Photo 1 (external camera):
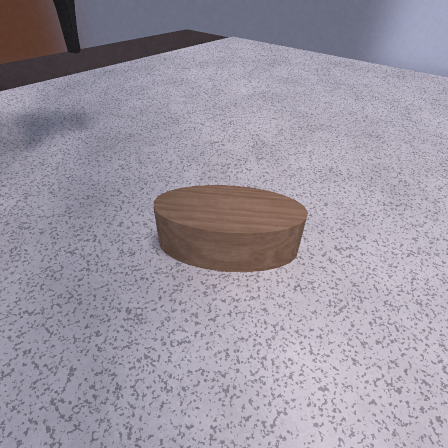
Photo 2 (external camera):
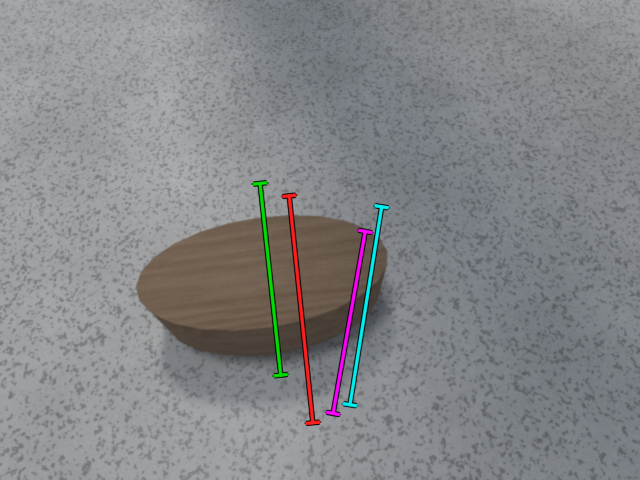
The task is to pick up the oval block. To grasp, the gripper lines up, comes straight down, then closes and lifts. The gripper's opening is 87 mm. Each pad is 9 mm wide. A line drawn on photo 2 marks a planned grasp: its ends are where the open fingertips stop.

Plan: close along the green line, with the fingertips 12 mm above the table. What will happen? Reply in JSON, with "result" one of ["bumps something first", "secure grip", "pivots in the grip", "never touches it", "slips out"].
{"result": "secure grip"}
